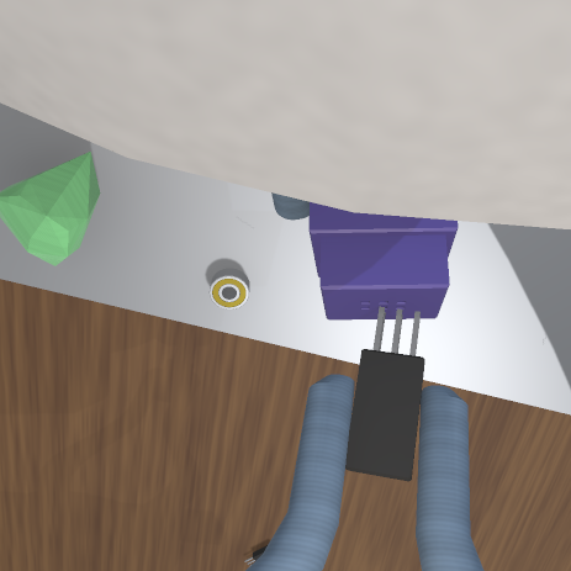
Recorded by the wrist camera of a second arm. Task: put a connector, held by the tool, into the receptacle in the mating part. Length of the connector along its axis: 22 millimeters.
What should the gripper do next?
Tilt the connector's tail end 10 deg to the right, pivoting on its tip. Turn it 5 deg clockwise, as seen from its tail end. Move the connector 2.4 mm to the left and 1.5 mm toward the viewer. Then guide it straight in.

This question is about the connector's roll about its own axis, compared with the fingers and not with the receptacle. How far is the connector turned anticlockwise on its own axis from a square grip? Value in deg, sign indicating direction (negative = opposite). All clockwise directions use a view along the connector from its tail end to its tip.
4
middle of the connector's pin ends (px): (400, 312)
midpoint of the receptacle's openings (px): (383, 305)
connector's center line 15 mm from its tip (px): (385, 418)
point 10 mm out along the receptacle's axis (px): (385, 375)
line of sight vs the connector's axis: 74 deg

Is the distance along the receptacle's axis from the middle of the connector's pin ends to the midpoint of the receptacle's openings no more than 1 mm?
yes
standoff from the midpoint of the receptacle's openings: 0.7 mm
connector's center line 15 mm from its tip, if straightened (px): (404, 419)
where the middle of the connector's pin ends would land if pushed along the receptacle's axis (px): (399, 308)
